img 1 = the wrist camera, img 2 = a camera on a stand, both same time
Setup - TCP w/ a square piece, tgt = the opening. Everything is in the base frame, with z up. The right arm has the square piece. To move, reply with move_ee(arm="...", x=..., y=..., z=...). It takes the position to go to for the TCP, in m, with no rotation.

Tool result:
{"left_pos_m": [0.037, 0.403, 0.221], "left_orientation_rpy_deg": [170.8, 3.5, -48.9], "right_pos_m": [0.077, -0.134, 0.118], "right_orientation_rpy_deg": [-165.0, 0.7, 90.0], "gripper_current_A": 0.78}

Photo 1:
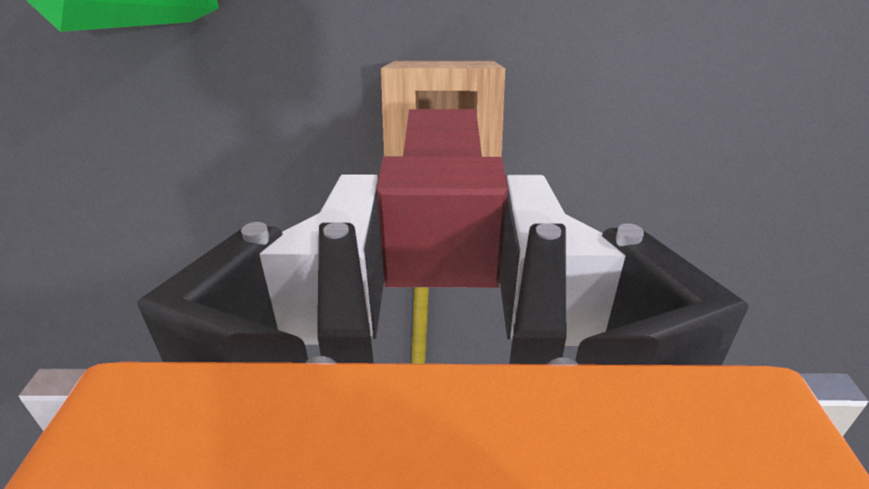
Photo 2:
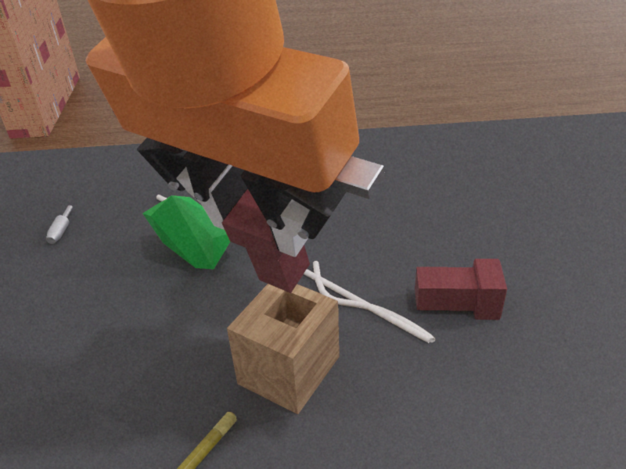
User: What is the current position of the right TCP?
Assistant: [0.077, -0.134, 0.118]
